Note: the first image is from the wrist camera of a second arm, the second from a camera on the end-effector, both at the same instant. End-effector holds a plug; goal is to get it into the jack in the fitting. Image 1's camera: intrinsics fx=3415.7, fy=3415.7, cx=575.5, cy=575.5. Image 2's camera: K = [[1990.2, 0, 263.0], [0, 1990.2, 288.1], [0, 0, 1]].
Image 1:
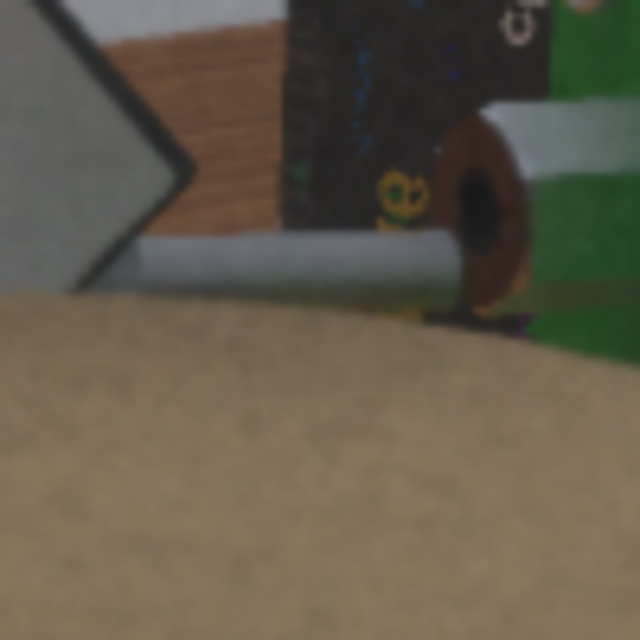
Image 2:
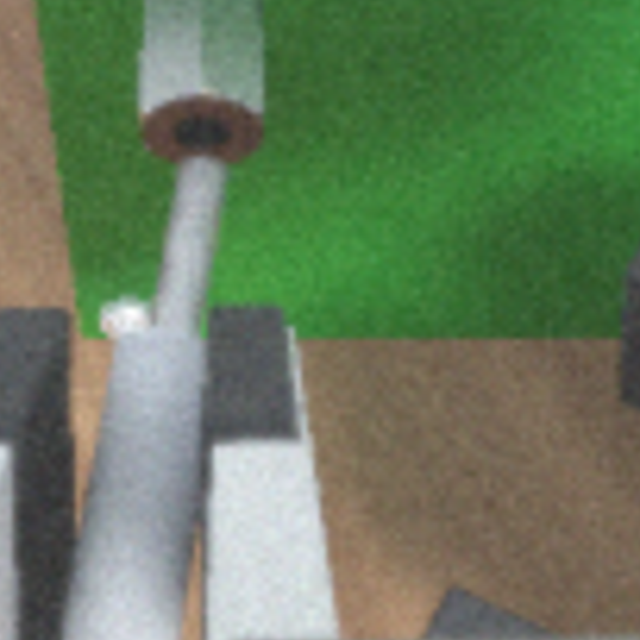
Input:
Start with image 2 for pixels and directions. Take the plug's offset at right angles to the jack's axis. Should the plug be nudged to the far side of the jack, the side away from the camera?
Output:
No
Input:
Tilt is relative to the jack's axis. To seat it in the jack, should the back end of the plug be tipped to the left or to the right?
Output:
right
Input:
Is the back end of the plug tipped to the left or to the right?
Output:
left
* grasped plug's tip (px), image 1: (457, 270)
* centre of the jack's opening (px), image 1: (478, 211)
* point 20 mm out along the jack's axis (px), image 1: (120, 231)
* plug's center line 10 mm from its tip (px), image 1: (272, 274)
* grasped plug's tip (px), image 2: (205, 165)
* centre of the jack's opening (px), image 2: (202, 132)
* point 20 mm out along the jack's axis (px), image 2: (199, 349)
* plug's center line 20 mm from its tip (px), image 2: (165, 379)
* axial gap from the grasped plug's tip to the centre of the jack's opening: 1 mm
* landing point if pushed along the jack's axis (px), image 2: (205, 153)
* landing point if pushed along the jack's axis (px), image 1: (477, 269)
